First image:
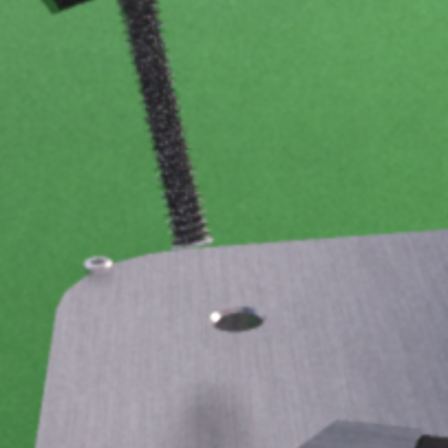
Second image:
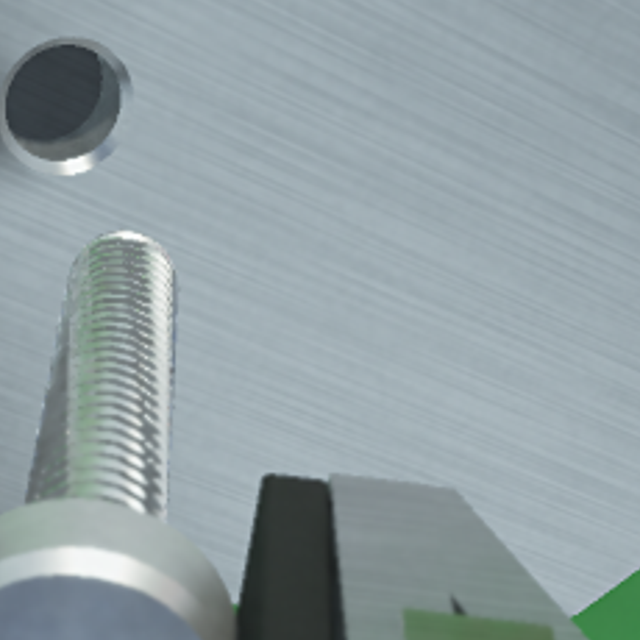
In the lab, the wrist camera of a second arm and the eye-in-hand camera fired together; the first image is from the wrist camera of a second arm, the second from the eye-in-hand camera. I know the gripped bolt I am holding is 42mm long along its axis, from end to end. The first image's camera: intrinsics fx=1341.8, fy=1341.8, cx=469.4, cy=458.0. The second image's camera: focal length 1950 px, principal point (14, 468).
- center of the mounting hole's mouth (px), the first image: (238, 319)
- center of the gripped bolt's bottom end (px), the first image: (192, 245)
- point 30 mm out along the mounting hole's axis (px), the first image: (217, 116)
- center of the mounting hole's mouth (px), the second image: (66, 107)
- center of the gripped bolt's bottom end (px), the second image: (123, 280)
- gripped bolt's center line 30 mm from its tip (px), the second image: (92, 538)
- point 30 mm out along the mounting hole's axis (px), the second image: (235, 302)
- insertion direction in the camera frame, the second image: [-0.23, -0.45, 0.86]
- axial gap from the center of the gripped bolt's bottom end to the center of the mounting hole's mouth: 12.9 mm
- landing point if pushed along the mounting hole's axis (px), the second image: (62, 200)
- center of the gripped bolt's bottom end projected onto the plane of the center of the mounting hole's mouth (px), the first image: (202, 329)
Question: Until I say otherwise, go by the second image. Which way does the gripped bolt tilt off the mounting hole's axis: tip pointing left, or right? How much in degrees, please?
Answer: right, 19°
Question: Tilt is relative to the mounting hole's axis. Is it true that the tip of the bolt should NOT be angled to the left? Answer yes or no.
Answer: no
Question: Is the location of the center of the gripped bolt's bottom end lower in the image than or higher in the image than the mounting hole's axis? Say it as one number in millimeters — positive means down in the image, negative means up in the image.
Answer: 5.7
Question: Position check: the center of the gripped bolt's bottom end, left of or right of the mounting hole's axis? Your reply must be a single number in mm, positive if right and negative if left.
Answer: -0.1
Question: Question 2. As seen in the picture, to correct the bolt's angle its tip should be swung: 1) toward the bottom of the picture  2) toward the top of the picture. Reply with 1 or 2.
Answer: 2
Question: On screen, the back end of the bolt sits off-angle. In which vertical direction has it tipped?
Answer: Up
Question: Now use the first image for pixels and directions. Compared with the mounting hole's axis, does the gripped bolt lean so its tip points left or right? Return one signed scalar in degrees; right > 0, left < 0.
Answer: 6
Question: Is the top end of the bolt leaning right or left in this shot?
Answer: Left.
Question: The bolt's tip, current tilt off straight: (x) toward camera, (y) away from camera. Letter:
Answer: x
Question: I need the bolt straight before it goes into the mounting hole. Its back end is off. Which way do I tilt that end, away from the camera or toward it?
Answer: Toward the camera.
